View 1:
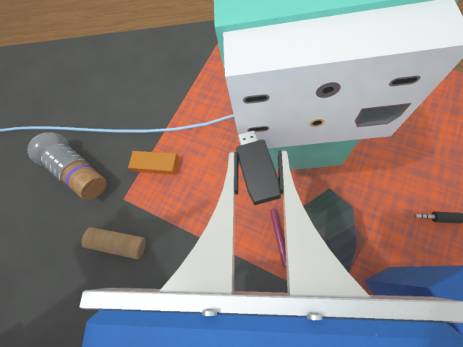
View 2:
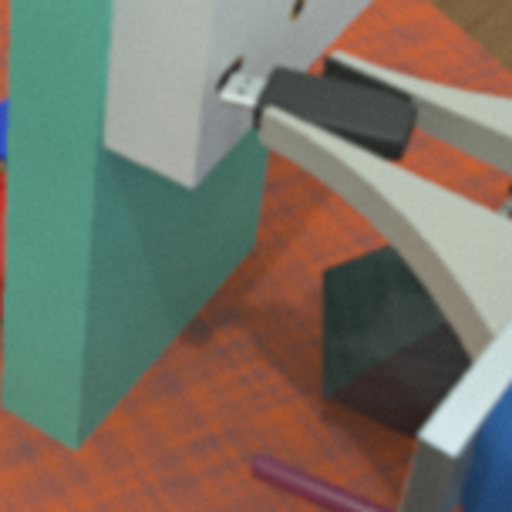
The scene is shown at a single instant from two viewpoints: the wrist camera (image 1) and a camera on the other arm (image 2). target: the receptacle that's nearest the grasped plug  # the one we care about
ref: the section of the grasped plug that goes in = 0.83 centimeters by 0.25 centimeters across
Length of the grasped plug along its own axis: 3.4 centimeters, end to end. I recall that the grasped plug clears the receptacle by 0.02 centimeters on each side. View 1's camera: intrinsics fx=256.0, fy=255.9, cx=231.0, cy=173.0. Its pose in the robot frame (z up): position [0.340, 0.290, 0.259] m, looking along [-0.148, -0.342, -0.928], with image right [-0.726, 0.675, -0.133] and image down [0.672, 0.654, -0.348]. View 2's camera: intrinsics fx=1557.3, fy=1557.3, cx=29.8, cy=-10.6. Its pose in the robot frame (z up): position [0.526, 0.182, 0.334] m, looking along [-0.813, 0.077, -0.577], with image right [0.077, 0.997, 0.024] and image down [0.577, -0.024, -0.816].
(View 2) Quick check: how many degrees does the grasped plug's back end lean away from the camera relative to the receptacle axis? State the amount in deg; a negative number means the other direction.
7
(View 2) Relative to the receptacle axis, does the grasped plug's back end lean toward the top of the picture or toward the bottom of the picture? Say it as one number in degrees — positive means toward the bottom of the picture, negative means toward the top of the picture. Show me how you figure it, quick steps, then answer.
Tip at [227, 87]
30 mm back along its center line: [387, 127]
If it were straight, that would be at [374, 152]
The difference has a component of 28.0 px toward the top of the picture
At about 5.62 px/mm, that's 28.0 / 5.62 = 5.0 mm
Its back end leans asin(5.0 / 30) = 10° that way, so its tip points toward the bottom of the picture
=> -10
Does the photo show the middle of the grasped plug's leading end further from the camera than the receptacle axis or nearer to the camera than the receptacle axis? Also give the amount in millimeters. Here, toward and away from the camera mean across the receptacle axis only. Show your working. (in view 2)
View 2: tip at [227, 87], receptacle at [229, 73]
View 1: tip at [246, 133], receptacle at [258, 129]
Let g be the gap along the axis, d the offset away from view 2's camera, and s the offset downward in view 2
s ≈ 2.6 mm
In view 2 it looks 0.6 mm out along the axis: 0.94 g + 0.34 d = 0.6
In view 1 it looks -5.7 mm across the axis (right is positive): 0.75 d - 0.66 s = -5.7
Solving: g = 2.6 mm, d = -5.3 mm
=> 5.3 mm nearer
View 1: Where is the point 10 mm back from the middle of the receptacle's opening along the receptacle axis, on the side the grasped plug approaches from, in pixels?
[260, 148]
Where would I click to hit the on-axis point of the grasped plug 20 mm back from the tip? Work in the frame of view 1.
[258, 170]
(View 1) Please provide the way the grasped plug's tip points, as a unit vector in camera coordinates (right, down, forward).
[-0.23, -0.88, 0.42]
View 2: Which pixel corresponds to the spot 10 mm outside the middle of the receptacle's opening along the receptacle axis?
[276, 94]
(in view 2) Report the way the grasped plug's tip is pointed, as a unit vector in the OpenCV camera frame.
[-0.91, -0.22, 0.35]
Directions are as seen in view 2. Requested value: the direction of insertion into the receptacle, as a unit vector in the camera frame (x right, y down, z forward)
[-0.81, -0.35, 0.47]
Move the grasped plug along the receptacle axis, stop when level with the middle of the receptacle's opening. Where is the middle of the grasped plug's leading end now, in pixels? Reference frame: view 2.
[215, 82]
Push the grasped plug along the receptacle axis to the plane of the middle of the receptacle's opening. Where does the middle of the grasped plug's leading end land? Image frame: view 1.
[246, 128]
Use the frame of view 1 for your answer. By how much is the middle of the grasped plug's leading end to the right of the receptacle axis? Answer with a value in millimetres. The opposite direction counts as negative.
-5.8
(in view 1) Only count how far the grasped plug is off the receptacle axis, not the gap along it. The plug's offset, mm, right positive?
-5.8 mm
